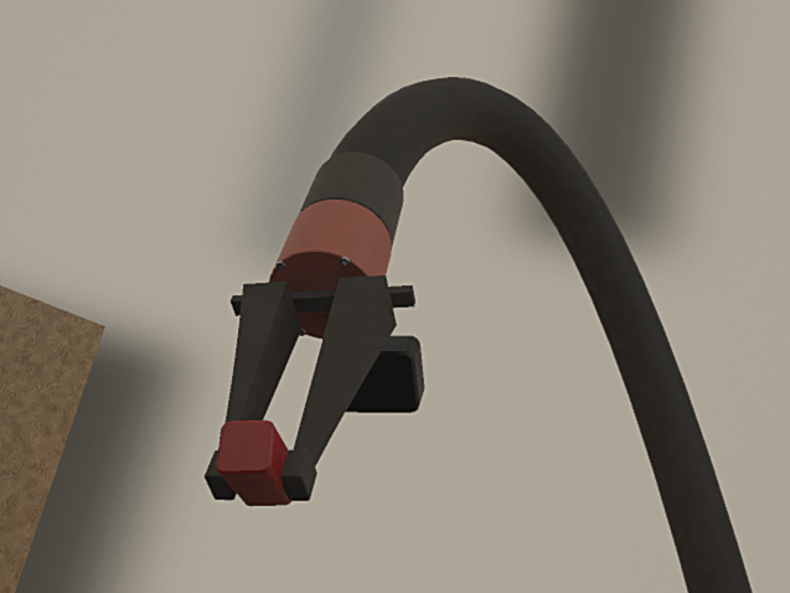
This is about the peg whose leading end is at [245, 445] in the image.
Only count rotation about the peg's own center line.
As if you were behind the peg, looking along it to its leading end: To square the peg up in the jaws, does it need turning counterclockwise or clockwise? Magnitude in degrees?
Counterclockwise, 4°

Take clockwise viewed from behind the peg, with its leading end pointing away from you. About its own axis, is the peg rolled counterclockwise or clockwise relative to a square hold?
Clockwise

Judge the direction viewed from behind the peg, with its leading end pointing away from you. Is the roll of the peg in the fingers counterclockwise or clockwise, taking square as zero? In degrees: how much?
Clockwise, 4°

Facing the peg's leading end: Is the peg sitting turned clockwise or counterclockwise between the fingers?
Counterclockwise

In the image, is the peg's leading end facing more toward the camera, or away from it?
Toward
